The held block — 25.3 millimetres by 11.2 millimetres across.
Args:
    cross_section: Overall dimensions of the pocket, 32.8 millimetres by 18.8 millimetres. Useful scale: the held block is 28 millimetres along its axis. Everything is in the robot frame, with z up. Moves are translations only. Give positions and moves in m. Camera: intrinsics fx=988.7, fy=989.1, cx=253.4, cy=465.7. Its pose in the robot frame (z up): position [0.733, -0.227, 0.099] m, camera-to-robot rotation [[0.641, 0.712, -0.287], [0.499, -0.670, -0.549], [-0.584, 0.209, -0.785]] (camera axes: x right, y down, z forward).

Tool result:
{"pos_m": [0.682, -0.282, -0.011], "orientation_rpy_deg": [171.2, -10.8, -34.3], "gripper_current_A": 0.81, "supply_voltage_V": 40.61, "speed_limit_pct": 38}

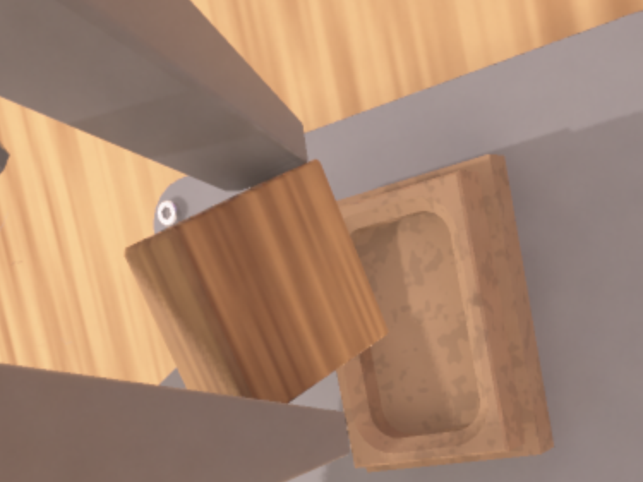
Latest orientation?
[171.2, -10.8, -34.3]
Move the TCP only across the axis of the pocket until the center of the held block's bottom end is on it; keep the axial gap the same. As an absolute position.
[0.693, -0.288, -0.011]
